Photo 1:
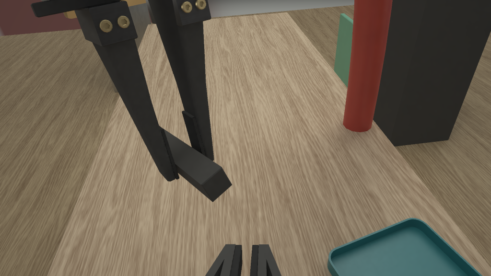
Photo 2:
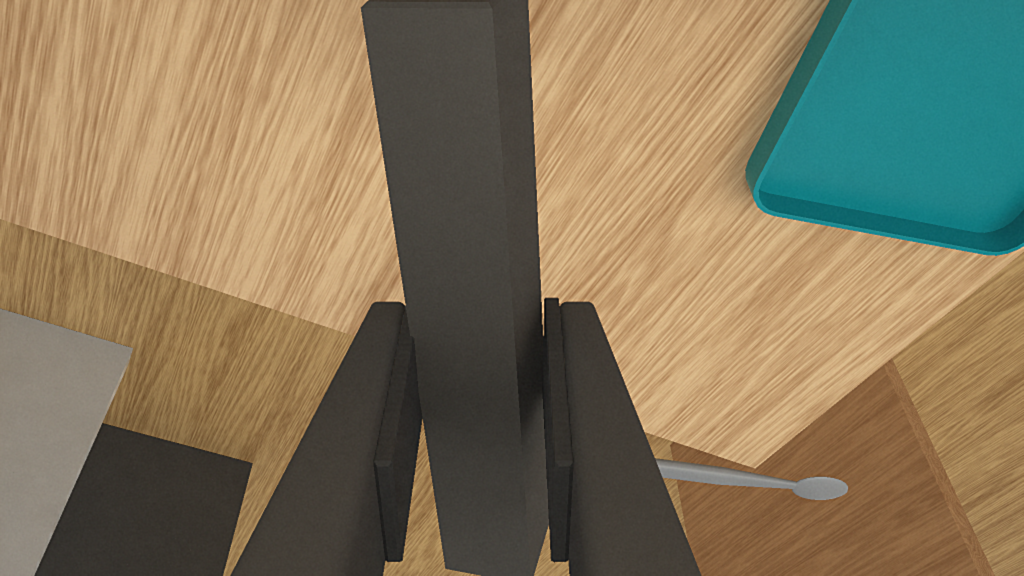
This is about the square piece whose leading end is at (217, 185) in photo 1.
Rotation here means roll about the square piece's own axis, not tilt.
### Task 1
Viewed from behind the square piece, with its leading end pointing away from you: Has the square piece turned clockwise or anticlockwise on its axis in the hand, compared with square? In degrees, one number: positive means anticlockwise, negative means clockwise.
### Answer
-15
